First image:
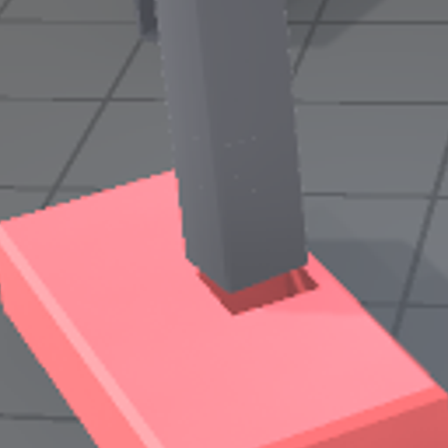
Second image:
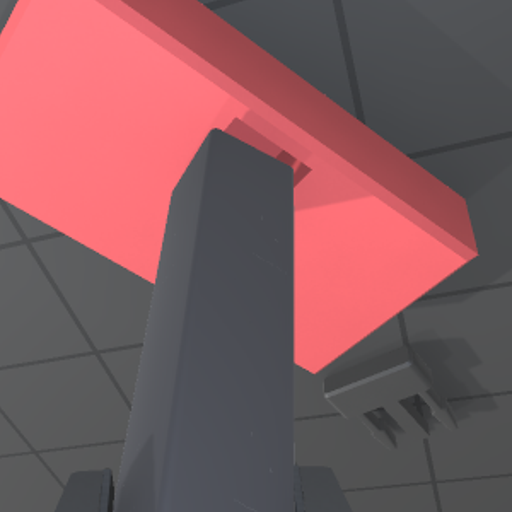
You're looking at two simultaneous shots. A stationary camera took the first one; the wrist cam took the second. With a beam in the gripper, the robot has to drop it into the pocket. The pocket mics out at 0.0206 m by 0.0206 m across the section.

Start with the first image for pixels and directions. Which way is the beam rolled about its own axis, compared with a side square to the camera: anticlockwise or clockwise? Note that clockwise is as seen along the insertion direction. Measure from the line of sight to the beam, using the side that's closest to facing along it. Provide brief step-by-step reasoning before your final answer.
Across its tip, its midline runs from (205,275) to (286,244)
Square to the camera, that would run from (199,264) to (293,254)
So it's rolled about 28° anticlockwise
Final answer: anticlockwise
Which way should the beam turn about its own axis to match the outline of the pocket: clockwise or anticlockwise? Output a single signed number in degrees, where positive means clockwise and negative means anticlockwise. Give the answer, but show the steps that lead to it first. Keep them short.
Across its tip, its midline runs from (205,275) to (286,244)
Matched to the pocket, that would run from (203,272) to (289,246)
So it's rolled about 7° anticlockwise
Final answer: 7
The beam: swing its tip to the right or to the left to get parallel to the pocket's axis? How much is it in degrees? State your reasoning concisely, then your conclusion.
Tip at (246,259)
50 mm back along its center line: (224,47)
If it were straight, that would be at (221,48)
The difference has a component of 3.5 px to the right
At about 4.95 px/mm, that's 3.5 / 4.95 = 0.7 mm
Its tail end leans asin(0.7 / 50) = 1° that way, so its tip points to the left
Final answer: 1° right
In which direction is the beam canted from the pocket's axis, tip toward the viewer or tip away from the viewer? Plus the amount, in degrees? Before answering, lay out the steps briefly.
If it were straight, the beam would be seen about 59° from end-on
It's seen about 60° from end-on
Its tail end leans 60 - 59 = 1° away from the viewer, so its tip points toward the viewer
Final answer: 1° toward
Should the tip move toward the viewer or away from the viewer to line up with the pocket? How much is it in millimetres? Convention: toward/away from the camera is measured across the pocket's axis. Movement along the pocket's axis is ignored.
2.2 mm toward
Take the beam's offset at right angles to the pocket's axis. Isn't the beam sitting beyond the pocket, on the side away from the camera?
Yes
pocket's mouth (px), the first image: (257,279)
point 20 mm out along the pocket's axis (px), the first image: (247,198)
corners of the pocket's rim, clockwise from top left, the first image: (194,272), (281,245), (321,287), (232,316)
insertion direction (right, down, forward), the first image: [0.09, 0.88, 0.47]
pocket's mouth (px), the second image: (245,176)
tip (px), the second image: (231,183)
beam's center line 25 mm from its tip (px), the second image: (224,258)
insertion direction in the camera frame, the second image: [0.09, -0.73, 0.68]
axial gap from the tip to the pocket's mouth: 4.0 mm
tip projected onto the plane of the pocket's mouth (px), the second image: (232,172)
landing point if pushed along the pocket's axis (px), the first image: (248,275)
